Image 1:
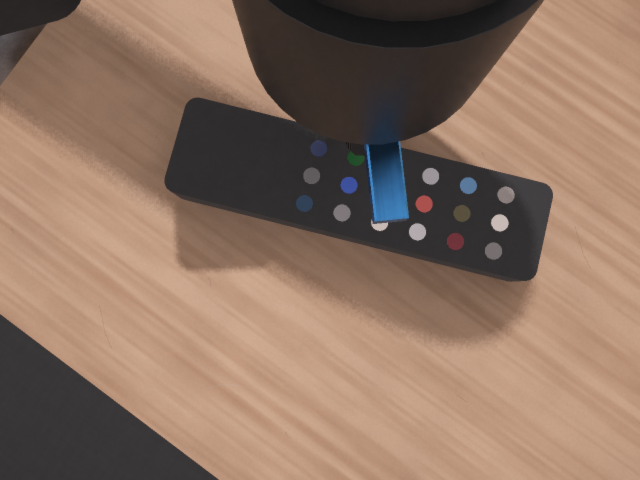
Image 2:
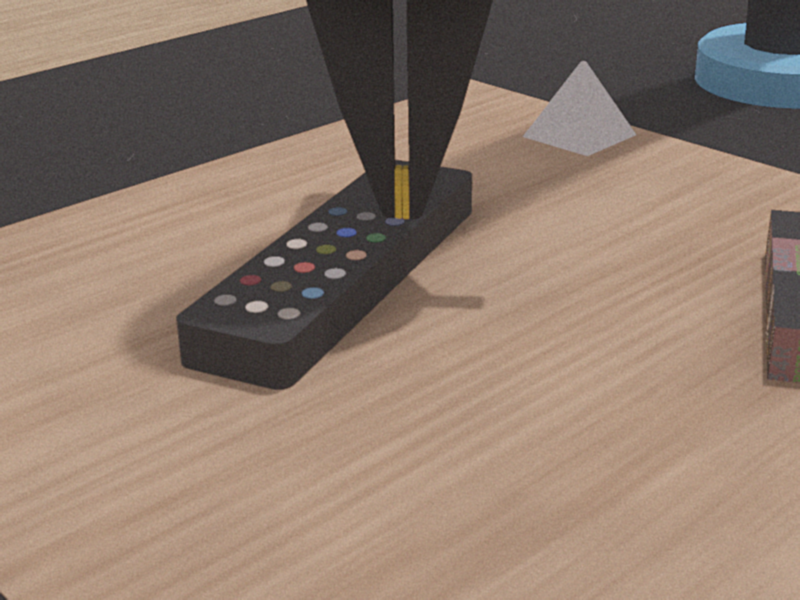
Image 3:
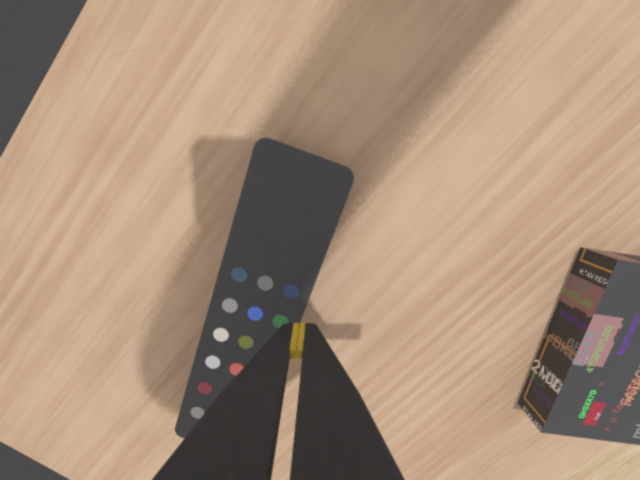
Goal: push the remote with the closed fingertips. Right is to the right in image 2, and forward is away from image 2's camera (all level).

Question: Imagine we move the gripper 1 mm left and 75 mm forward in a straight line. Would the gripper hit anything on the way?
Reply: No
